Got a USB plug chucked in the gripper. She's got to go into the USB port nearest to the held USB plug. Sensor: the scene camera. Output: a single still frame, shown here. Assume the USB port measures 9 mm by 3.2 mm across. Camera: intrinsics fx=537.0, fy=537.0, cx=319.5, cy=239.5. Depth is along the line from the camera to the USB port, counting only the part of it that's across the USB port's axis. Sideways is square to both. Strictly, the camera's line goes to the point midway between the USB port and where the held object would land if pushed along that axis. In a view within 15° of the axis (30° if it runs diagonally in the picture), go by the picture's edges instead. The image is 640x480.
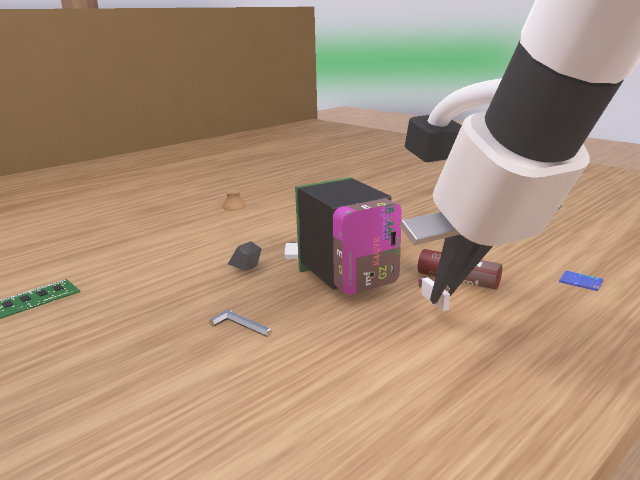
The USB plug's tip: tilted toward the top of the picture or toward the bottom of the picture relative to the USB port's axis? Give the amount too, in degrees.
up, 3 degrees
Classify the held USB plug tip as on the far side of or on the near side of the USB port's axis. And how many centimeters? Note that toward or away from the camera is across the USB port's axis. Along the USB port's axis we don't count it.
far side, 0.1 cm
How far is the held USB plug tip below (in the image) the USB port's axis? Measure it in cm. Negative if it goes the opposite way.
-0.3
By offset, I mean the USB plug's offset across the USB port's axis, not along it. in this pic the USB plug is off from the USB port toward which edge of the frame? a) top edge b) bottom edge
a
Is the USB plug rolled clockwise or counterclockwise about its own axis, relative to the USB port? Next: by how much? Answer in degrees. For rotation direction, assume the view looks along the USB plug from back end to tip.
Can't tell exactly from this view: probably between 9 degrees clockwise and 24 degrees counterclockwise. I'd look again from closer, or from another side.
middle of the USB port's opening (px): (392, 269)
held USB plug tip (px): (419, 282)
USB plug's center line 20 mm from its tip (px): (433, 292)
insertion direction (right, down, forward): [-0.46, -0.33, 0.83]
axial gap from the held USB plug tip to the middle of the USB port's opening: 3.4 cm
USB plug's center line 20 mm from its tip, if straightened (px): (435, 292)
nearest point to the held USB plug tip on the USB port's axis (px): (416, 285)
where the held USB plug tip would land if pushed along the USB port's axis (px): (394, 266)
